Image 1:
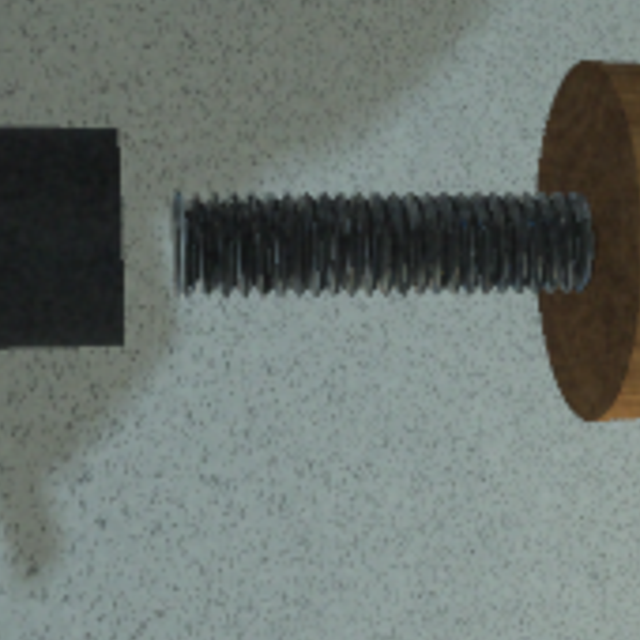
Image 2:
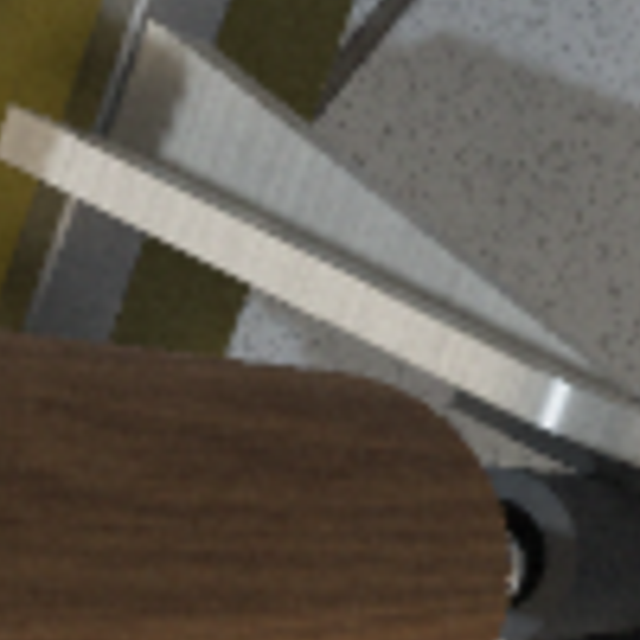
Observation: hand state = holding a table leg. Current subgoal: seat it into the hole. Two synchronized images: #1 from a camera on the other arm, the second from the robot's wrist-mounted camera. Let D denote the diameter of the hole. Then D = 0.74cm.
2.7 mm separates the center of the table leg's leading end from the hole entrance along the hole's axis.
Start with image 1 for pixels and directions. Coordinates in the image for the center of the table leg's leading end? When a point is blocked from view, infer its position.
[174, 246]
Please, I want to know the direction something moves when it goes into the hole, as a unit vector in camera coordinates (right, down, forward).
[-0.94, 0.03, -0.33]
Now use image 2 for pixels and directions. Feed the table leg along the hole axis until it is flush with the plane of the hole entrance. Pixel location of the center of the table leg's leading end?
[495, 564]
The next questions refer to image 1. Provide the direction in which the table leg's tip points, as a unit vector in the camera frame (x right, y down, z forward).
[-0.94, 0.03, -0.33]
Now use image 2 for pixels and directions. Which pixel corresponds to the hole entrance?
[491, 554]
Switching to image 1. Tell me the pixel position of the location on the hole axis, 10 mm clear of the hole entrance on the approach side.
[313, 236]
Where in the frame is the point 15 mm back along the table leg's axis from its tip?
[450, 243]
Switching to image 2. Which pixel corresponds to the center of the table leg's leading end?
[479, 564]
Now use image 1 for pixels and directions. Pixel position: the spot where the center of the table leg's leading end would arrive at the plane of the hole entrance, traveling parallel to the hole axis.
[121, 246]
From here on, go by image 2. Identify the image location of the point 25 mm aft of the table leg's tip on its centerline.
[308, 565]
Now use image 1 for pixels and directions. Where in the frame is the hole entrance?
[121, 237]
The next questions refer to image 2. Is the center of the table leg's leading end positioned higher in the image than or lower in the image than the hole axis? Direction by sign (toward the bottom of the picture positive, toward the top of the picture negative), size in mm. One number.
0.6
